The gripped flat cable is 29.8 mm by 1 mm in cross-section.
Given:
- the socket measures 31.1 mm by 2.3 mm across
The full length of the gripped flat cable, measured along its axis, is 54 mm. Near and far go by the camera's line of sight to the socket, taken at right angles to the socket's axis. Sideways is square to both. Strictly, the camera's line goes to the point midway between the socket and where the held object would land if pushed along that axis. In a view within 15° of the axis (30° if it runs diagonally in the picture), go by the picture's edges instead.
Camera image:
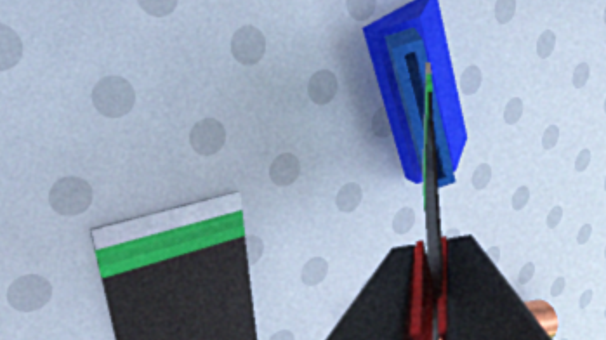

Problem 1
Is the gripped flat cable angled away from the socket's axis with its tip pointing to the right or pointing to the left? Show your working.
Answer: Tip at [426, 125]
50 mm back along its center line: [437, 308]
If it were straight, that would be at [503, 261]
The difference has a component of 82.1 px to the left
At about 6.21 px/mm, that's 82.1 / 6.21 = 13.2 mm
Its rear end leans asin(13.2 / 50) = 15° that way, so its tip points to the right
=> right

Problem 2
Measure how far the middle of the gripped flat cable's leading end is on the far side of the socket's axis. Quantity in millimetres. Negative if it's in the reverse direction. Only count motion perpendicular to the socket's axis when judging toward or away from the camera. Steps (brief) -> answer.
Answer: Tip at [426, 125], socket at [426, 120]
Gap along the axis ≈ 6.0 mm
Pushed straight in, it lands at [419, 113]
Its miss has a component of 9.3 px nearer to the camera
Scale that way ≈ 4.13 px/mm
Offset = 9.3 / 4.13 = 2.3 mm
=> -2.3

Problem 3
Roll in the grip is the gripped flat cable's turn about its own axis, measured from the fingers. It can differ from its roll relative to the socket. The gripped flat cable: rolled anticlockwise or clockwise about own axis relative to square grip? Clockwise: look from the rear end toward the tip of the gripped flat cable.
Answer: clockwise

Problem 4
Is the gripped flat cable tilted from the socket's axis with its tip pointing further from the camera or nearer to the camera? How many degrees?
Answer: nearer, 4°

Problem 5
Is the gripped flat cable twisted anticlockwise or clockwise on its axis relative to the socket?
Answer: clockwise

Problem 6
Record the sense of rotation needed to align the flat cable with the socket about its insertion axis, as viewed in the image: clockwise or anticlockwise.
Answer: anticlockwise

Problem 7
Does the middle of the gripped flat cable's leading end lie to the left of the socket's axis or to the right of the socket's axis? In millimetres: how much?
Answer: left, 0.6 mm

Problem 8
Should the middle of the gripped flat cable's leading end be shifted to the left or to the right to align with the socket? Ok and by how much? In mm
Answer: right, 0.6 mm

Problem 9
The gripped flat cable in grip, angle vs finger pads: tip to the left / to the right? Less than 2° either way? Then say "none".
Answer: none

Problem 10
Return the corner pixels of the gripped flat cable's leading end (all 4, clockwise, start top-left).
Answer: [425, 63], [430, 63], [426, 179], [422, 179]

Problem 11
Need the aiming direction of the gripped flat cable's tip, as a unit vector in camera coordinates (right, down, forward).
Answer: [-0.04, -0.74, 0.67]

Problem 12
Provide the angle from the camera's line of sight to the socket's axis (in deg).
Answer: 29°

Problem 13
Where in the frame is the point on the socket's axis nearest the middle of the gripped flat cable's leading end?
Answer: [433, 132]
